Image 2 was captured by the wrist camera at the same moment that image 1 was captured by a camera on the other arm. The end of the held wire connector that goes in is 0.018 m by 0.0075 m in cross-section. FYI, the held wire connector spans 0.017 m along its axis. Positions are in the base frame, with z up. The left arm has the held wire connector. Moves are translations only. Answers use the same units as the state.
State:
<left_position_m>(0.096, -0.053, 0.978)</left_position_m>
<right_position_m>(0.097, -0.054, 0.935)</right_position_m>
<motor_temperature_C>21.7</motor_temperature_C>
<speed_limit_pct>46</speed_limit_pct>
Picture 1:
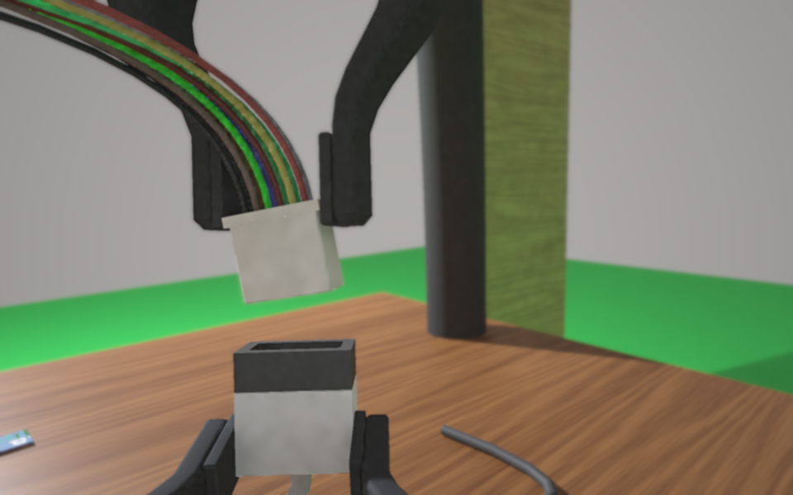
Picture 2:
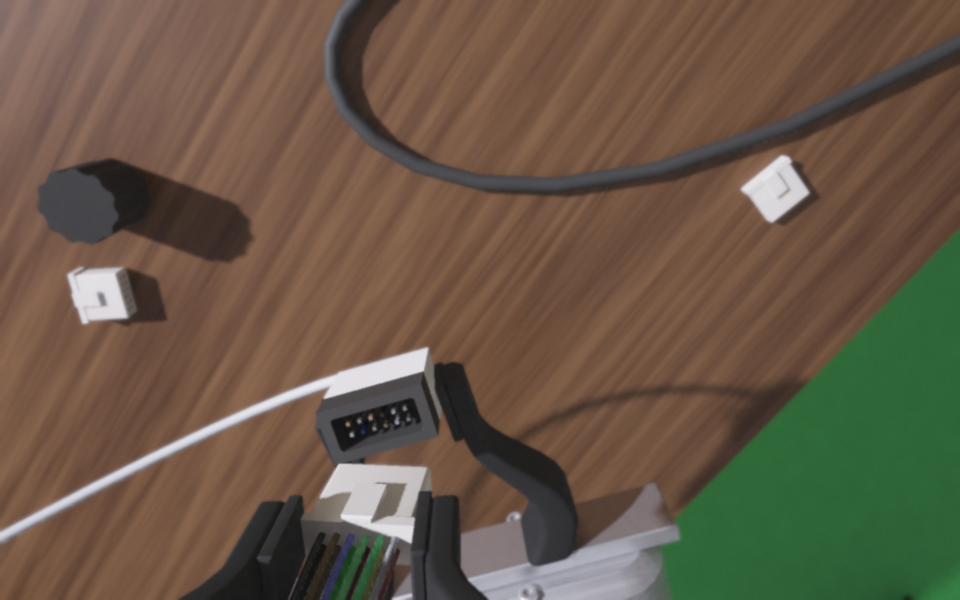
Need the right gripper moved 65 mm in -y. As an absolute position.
(0.097, -0.119, 0.935)
